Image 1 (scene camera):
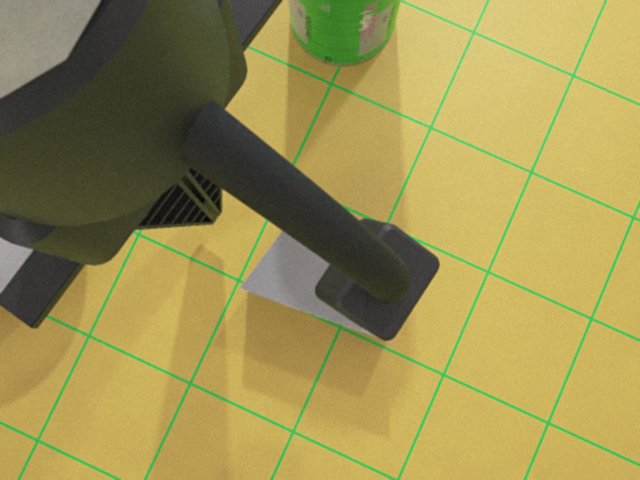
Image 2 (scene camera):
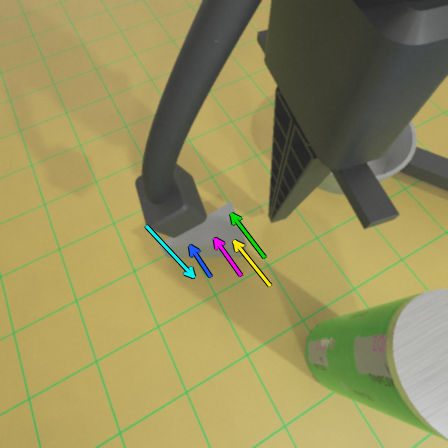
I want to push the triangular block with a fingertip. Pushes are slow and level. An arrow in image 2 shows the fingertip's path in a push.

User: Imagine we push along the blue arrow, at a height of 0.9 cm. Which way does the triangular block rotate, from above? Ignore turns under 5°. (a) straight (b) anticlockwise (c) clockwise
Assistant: c
